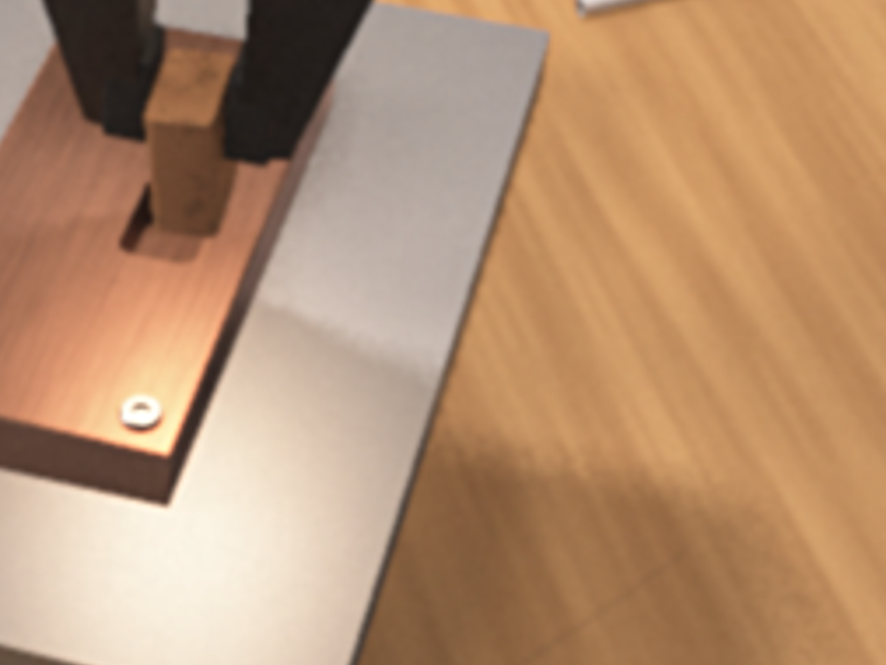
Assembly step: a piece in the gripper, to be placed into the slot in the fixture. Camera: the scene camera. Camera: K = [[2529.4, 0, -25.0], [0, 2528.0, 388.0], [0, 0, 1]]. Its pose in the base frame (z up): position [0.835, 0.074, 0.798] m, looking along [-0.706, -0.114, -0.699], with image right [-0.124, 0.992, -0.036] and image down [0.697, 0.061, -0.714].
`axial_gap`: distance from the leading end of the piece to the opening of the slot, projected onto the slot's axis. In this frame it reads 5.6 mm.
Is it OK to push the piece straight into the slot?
Not yet. Swing the piece's top 4° right and 3° away from the camera, pivoting on its leading end. Twist it 3° clockwise, as seen from its top. Shift the piece 3.6 mm left and 1.8 mm away from the camera. Then slide it straight in.
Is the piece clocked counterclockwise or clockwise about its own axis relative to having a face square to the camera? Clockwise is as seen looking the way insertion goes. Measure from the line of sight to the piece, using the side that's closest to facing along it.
clockwise
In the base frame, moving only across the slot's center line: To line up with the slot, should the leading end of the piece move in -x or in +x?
-x
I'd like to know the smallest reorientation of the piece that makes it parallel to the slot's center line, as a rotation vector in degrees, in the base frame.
[-4, -3, 0]
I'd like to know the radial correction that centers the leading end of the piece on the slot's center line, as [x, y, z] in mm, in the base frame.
[-1.6, -3.6, 0.0]
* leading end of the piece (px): (196, 198)
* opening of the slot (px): (170, 220)
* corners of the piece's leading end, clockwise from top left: (176, 159), (240, 166), (217, 238), (152, 231)
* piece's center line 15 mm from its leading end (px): (191, 117)
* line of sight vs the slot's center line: 49°
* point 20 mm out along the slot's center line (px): (173, 108)
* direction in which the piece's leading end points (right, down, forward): [0.11, 0.67, 0.73]
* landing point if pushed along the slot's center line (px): (195, 229)
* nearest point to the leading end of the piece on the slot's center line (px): (171, 189)
